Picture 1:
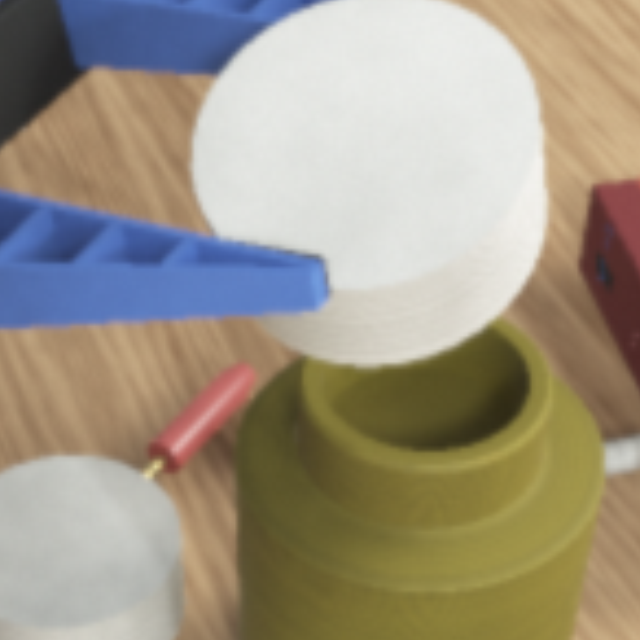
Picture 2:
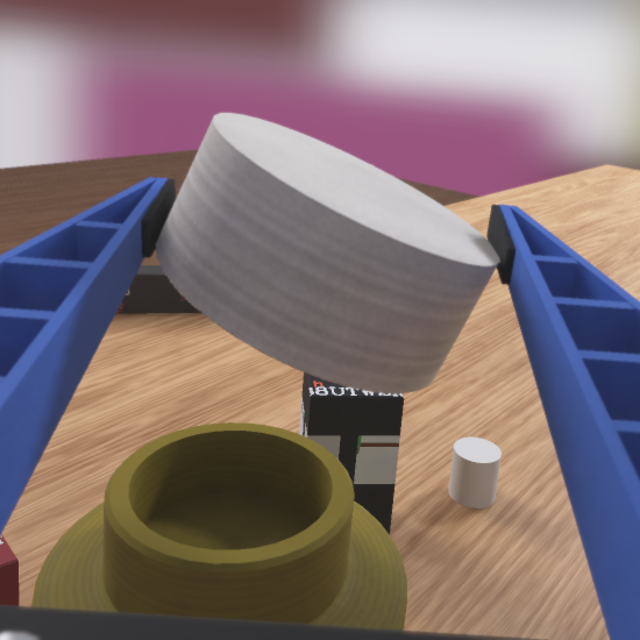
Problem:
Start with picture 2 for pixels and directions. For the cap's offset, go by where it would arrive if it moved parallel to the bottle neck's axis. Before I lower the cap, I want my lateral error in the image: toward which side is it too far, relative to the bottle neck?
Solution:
The right.
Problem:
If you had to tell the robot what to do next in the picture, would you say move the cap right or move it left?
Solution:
I'd say move it left.
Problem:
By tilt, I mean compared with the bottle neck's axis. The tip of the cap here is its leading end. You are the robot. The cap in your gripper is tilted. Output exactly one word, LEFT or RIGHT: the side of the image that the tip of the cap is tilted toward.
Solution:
LEFT
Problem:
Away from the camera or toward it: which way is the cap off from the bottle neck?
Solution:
toward
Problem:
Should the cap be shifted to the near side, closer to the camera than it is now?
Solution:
No
